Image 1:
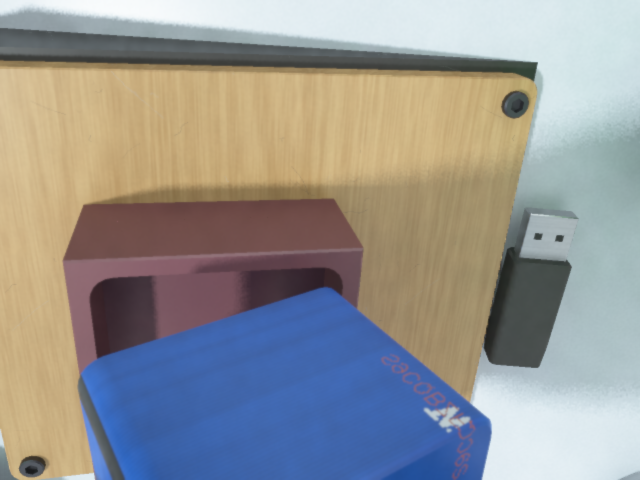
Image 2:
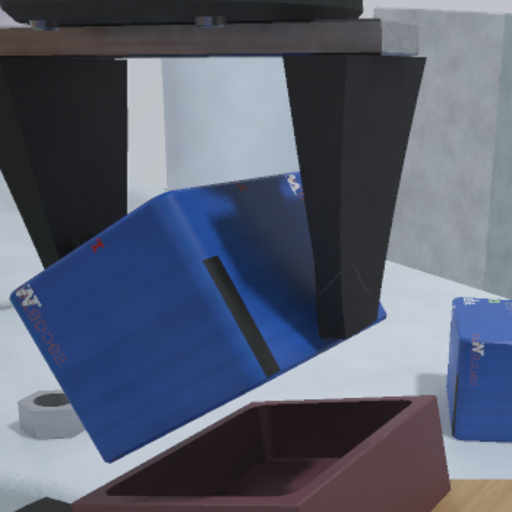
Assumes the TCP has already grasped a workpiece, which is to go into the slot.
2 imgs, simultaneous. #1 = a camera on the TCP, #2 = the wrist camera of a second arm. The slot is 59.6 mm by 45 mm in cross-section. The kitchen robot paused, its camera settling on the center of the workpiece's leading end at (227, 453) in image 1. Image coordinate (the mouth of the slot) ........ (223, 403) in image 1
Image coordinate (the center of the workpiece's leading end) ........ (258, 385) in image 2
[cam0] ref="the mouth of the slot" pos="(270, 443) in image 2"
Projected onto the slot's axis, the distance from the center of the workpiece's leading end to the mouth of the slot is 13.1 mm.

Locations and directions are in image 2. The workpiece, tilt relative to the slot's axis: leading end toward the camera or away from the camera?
Toward
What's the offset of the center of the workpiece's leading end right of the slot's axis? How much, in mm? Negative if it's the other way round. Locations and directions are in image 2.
0.0
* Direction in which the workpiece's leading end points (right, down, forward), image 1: [-0.54, -0.40, 0.74]
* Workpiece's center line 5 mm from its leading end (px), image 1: (240, 472)
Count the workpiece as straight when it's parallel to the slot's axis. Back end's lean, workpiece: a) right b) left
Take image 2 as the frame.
b
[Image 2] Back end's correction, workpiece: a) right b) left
a
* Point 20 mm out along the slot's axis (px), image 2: (251, 354)
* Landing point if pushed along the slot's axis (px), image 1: (223, 403)
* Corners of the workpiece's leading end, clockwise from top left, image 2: (103, 467), (253, 387), (390, 316), (266, 382)
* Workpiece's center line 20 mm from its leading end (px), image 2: (212, 302)
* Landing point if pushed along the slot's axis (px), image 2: (270, 443)
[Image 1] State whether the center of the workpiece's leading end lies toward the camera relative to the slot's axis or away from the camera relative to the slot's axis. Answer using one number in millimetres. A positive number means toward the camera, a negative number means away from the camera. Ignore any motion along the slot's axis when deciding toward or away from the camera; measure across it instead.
0.0
